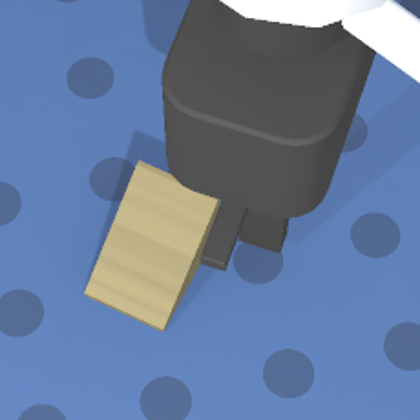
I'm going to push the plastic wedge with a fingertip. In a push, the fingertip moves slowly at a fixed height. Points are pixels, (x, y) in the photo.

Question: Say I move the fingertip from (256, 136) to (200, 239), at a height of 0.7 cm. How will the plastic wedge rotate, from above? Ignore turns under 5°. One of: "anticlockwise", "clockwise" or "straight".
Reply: clockwise
